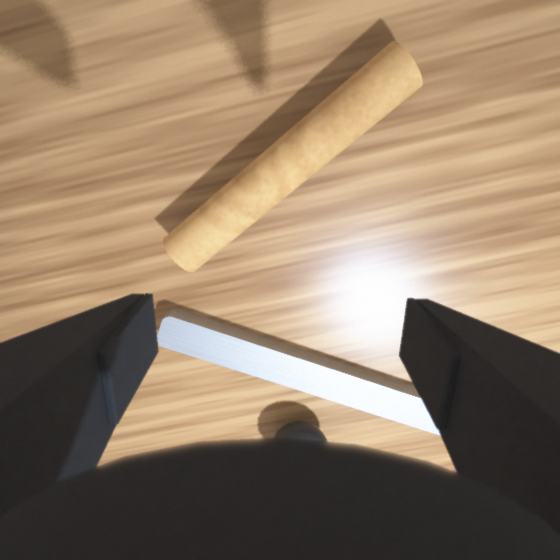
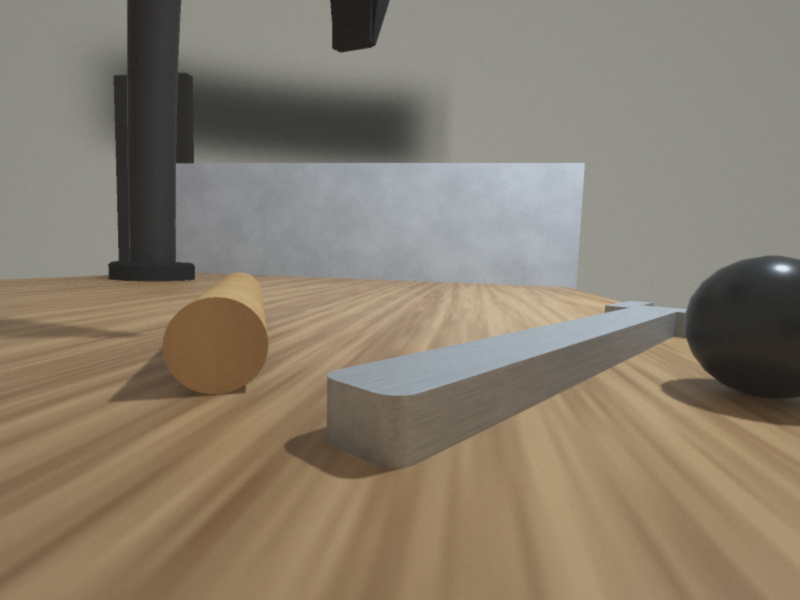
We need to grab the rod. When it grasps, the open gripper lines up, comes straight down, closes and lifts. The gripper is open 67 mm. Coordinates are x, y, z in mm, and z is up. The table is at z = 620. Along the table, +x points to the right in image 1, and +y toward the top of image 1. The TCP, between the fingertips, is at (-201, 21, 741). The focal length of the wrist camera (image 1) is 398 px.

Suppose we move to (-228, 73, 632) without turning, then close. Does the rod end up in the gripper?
No

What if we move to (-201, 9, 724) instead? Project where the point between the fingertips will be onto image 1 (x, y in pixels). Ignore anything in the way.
(279, 335)
